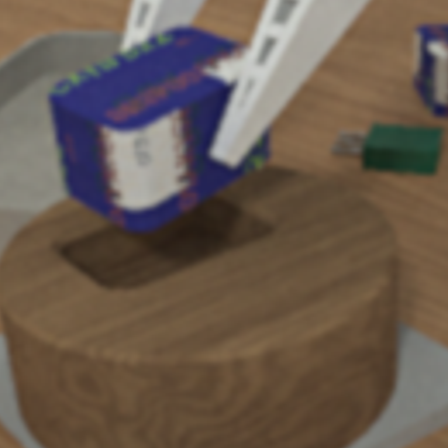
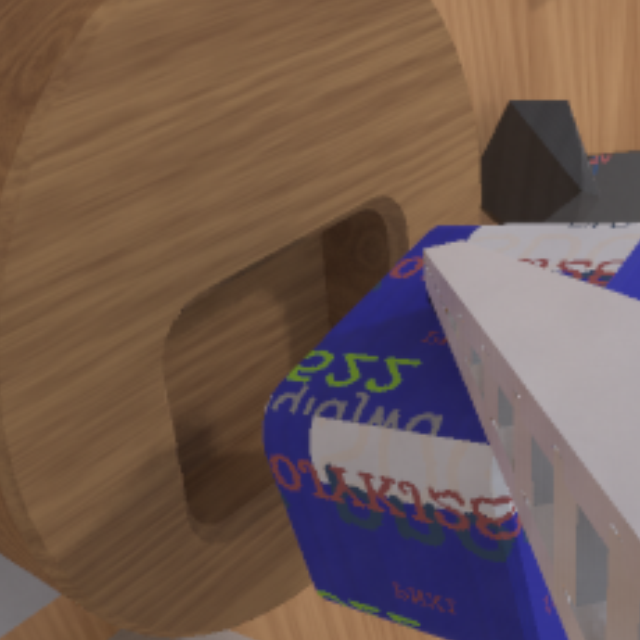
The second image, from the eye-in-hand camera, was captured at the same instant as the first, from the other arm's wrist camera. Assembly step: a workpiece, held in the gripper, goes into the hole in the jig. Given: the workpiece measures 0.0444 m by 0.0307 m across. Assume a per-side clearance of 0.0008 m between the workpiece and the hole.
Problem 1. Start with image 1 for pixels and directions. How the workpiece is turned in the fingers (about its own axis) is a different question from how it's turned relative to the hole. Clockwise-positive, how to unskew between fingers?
+4.1°
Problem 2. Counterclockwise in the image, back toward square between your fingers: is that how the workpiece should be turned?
No
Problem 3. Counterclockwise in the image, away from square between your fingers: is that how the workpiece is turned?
Yes
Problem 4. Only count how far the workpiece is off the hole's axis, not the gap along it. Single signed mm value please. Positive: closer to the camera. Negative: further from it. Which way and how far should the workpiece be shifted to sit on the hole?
1.9
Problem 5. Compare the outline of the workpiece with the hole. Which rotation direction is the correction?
Clockwise
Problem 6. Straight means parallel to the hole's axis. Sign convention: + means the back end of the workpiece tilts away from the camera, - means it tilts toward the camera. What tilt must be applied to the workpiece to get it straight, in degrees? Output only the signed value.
+7.6
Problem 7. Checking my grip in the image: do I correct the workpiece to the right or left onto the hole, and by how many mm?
Left, 2.2 mm
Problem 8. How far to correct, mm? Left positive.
2.2 mm
